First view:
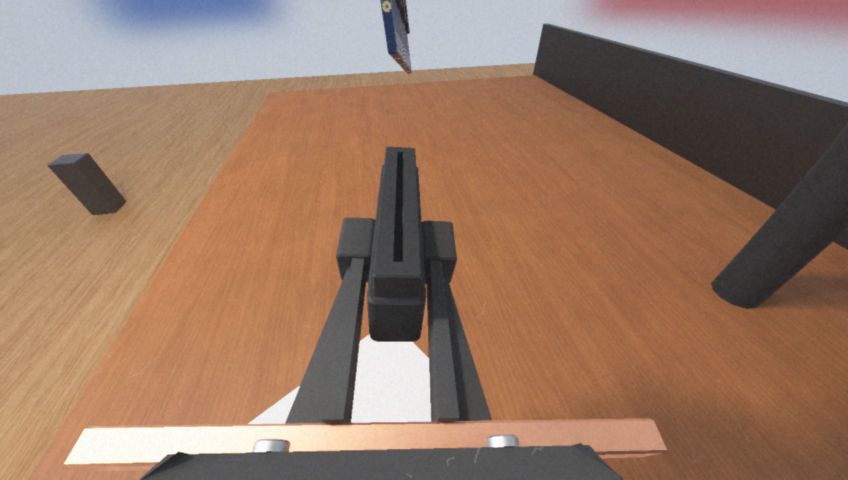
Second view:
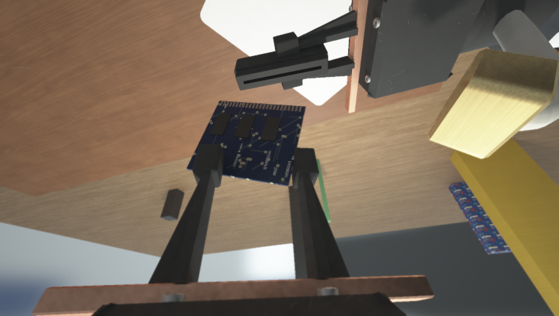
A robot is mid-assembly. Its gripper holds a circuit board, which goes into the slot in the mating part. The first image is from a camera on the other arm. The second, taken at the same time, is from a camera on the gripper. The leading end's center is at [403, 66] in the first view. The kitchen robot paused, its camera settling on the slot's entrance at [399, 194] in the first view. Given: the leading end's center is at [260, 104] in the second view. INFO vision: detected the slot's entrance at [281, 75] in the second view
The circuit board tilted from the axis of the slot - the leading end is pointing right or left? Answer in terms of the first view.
Right

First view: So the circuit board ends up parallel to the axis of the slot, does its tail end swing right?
Yes

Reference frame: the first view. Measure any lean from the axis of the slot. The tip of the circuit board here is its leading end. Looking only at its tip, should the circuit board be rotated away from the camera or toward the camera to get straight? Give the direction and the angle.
Away from the camera, 17.9°

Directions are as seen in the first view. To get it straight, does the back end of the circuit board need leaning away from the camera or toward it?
Toward the camera

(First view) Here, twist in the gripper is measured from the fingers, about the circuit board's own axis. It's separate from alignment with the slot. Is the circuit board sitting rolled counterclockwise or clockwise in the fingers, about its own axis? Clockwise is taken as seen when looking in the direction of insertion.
Counterclockwise

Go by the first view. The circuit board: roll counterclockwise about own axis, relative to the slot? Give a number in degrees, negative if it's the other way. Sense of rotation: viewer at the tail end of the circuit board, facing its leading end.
-3.1

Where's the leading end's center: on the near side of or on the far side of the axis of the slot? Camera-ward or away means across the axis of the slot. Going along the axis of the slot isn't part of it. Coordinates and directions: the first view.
Far side

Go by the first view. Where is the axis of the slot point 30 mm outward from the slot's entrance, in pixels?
[403, 75]

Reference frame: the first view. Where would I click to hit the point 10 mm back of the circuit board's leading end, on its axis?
[397, 17]

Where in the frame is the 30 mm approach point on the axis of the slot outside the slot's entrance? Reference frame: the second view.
[284, 101]

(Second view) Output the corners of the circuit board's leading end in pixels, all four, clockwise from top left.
[220, 100], [304, 106], [304, 108], [221, 102]

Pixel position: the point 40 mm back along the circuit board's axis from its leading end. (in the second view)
[237, 167]

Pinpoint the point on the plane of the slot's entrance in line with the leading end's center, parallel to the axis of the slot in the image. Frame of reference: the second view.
[261, 79]

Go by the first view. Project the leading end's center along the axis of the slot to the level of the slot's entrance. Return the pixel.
[400, 170]
